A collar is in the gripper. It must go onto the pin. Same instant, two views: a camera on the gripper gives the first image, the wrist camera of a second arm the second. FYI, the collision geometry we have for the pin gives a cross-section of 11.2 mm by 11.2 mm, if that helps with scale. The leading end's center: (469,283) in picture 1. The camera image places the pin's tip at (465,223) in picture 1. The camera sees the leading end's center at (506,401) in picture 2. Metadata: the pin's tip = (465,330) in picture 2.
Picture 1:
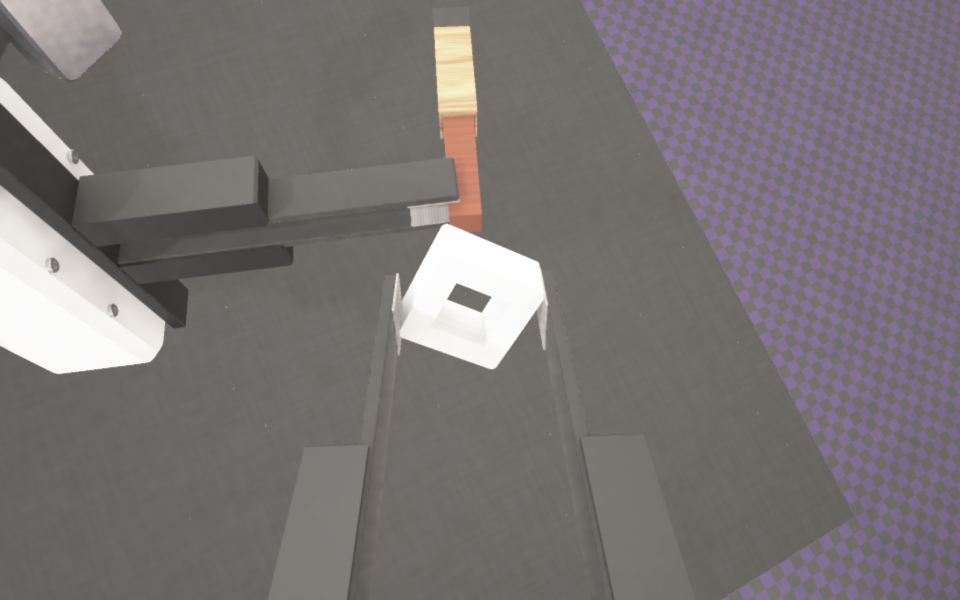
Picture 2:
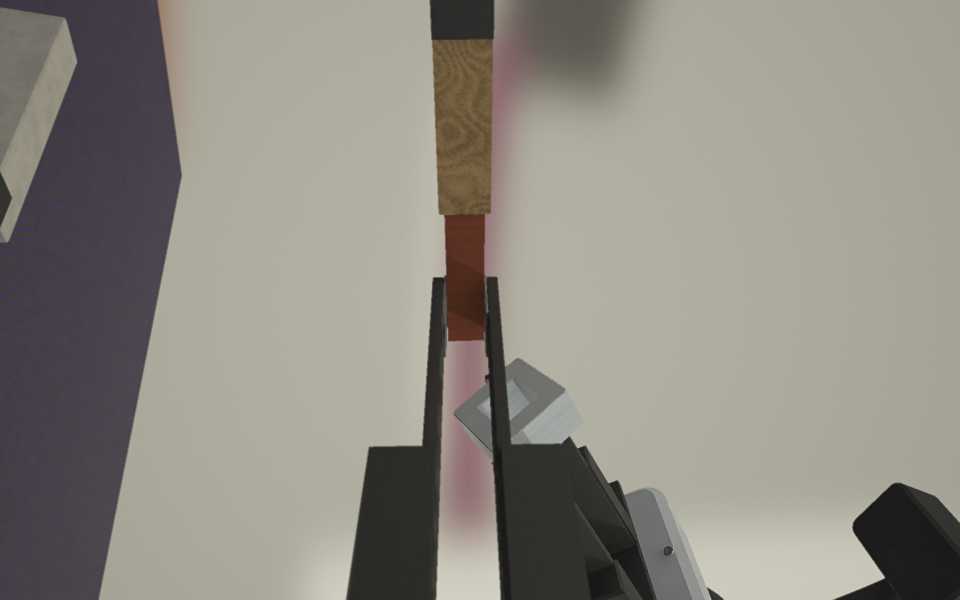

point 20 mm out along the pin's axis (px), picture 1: (469,274)
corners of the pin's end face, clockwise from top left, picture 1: (448,215), (481,214), (481,231), (450,233)
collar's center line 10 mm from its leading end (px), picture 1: (470,303)
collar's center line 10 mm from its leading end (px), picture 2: (519,420)
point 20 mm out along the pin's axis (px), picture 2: (466,378)
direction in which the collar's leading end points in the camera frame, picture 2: [-0.46, -0.74, -0.48]
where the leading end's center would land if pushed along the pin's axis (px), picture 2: (509,329)
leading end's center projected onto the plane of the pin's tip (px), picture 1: (463,200)
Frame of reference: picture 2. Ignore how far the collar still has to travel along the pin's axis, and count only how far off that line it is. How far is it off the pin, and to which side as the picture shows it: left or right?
14.0 mm to the right
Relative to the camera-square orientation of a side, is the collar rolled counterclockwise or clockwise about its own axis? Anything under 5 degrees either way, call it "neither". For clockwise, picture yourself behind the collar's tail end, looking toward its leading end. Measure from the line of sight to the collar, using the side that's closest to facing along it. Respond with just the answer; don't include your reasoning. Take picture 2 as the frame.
clockwise
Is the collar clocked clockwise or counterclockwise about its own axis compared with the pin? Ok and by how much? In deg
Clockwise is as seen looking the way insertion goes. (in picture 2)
clockwise, 28 degrees
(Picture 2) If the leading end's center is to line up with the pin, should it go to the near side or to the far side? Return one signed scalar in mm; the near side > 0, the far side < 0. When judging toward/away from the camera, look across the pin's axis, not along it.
0.5
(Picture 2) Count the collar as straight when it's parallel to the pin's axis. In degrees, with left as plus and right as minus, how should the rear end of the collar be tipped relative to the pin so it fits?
+28°
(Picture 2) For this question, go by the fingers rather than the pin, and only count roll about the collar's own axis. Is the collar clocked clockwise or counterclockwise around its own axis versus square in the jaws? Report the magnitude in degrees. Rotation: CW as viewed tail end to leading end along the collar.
clockwise, 28 degrees
